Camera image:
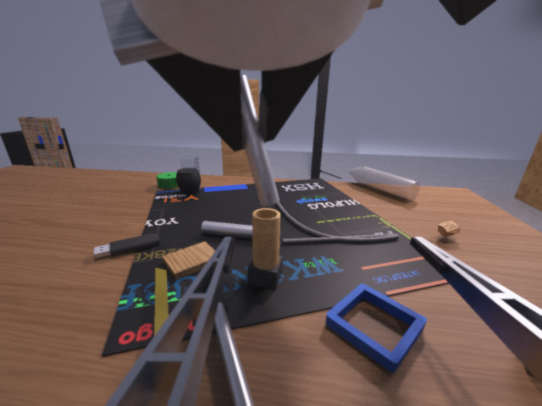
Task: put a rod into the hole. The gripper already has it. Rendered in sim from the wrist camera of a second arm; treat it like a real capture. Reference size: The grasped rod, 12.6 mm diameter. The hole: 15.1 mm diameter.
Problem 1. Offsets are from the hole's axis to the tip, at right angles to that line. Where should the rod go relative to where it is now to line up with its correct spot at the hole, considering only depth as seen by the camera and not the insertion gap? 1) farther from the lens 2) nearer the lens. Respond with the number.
1
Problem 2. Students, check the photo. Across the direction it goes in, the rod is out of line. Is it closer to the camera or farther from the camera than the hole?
Closer
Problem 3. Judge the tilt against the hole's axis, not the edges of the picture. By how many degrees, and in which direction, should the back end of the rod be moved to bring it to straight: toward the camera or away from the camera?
4.2°, toward the camera
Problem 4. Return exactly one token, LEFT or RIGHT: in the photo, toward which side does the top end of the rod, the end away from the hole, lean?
LEFT
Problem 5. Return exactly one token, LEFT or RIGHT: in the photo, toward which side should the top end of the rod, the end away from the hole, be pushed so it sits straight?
RIGHT
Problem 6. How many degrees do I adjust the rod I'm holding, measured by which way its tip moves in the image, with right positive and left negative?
-15.7°
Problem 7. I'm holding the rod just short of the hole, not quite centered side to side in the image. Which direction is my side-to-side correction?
Leftward.
